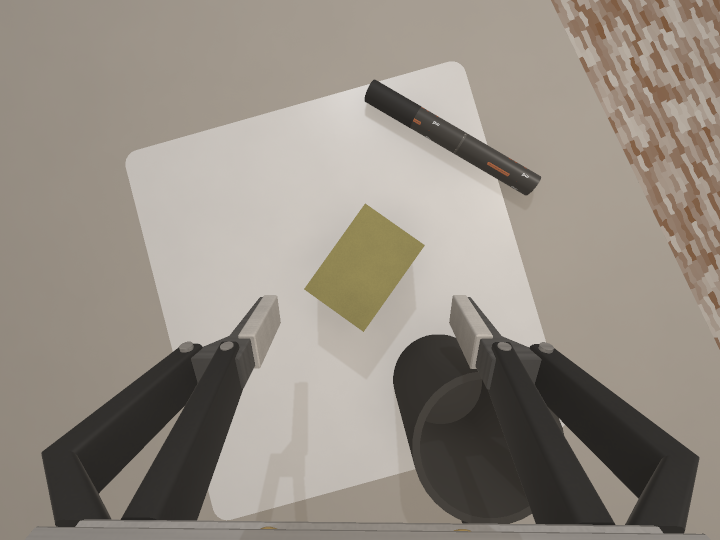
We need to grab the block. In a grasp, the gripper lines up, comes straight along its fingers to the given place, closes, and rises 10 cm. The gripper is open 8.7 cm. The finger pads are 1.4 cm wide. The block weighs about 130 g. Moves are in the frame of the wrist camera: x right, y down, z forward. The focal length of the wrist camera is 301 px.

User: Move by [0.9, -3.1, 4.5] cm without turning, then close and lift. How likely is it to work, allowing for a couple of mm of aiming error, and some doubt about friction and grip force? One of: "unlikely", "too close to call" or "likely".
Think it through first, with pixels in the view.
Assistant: Open fingertips: [310, 254] and [443, 253]
Their height above the table: 3.2 cm
Way in: clear.
The fingers overlap it by 2.4 cm from their tips.
Width at the pads: 6.3 cm
Once gripped, the pads press on it head-on.
Weight: about 130 g
Center of mass: [364, 268]
The pads can hold that.
Answer: likely
